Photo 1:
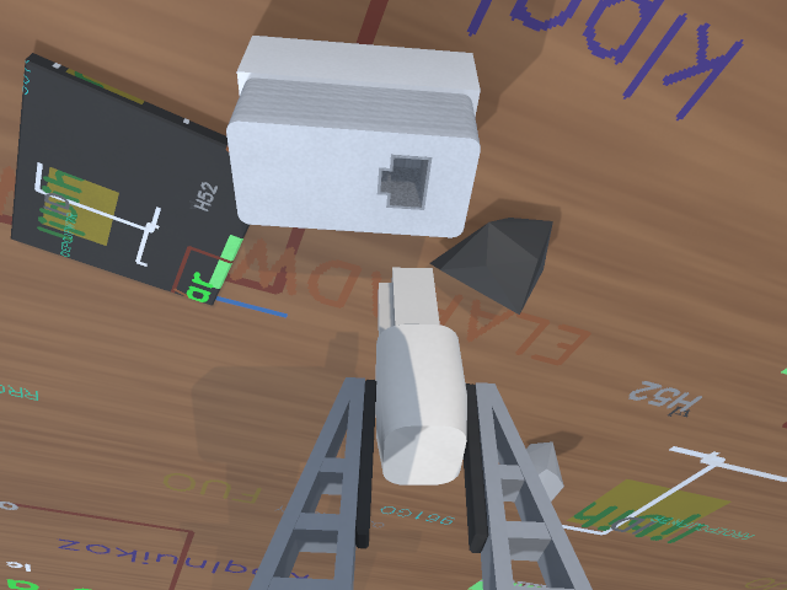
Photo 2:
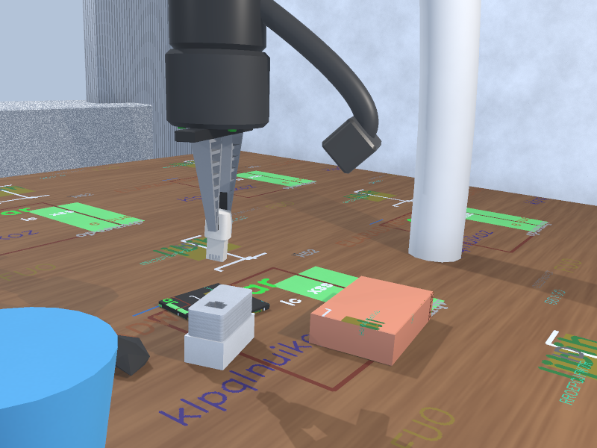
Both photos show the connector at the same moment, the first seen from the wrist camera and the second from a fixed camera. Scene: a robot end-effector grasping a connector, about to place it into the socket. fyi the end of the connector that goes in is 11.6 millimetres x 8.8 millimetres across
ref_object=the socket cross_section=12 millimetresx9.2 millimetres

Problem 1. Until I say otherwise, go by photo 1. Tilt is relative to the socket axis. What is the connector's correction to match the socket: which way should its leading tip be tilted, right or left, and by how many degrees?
Right, 2 degrees

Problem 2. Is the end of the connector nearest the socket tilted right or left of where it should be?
left
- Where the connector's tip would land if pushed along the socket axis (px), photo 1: [408, 184]
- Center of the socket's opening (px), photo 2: [215, 305]
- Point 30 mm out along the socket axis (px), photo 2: [216, 261]
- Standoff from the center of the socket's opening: 31.9 mm

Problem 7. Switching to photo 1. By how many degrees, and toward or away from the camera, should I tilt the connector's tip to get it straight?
4 degrees, toward the camera.
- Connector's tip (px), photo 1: [410, 293]
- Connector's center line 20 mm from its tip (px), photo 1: [417, 384]
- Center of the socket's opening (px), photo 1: [408, 183]
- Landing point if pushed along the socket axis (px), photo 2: [215, 305]
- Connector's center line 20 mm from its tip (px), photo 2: [218, 229]

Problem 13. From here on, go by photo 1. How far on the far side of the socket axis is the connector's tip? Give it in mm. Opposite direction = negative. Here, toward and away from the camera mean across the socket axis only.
0.2

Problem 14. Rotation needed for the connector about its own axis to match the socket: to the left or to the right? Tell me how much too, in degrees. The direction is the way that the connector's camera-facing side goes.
2° right
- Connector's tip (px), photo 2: [216, 258]
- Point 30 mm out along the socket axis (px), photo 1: [410, 284]
